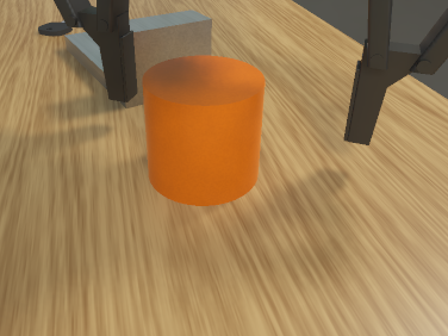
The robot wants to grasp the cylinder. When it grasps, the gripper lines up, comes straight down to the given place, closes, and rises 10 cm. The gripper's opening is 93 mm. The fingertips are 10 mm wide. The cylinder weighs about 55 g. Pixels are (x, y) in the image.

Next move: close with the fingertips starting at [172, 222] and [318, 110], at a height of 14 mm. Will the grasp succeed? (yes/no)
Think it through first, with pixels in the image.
Way in: clear.
The fingers overlap it by 26 mm from their tips.
They only catch its edge, so the first finger pushes it aside.
Answer: no
